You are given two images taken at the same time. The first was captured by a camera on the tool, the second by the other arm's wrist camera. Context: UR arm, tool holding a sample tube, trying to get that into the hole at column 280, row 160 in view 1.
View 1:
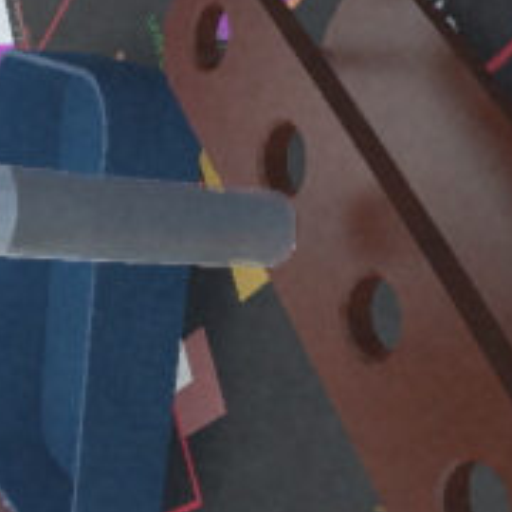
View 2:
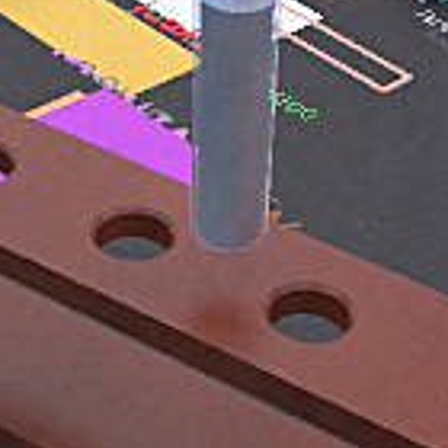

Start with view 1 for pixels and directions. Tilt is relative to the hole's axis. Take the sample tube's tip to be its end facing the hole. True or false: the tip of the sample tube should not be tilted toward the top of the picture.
False
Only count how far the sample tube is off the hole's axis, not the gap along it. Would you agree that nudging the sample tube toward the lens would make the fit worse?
Yes
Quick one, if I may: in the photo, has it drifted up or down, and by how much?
Down, 12.6 mm
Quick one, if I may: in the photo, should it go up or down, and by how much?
Up, 12.6 mm
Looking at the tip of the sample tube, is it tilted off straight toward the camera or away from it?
Away
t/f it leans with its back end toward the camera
true
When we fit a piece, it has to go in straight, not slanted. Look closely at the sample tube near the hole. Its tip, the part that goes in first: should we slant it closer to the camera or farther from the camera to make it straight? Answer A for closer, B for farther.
A
